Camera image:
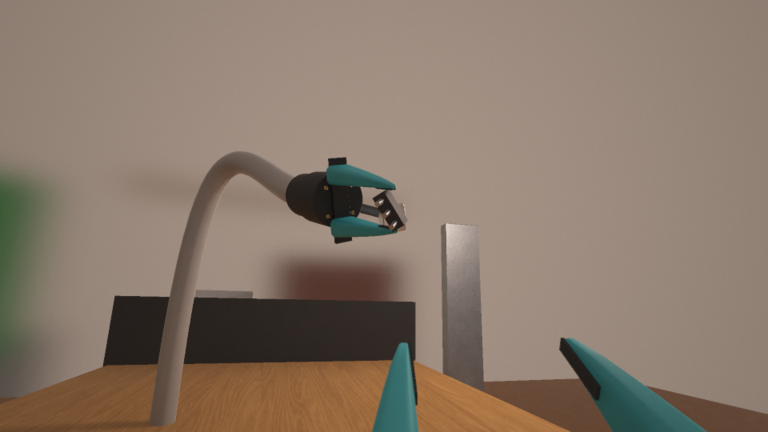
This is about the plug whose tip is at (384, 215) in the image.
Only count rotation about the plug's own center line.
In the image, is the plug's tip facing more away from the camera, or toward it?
toward
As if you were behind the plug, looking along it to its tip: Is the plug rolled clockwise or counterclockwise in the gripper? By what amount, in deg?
29° clockwise
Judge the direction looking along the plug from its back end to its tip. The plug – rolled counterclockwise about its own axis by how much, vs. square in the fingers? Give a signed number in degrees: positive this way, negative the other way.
-29
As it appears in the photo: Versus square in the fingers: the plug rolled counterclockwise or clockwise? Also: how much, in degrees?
29° counterclockwise
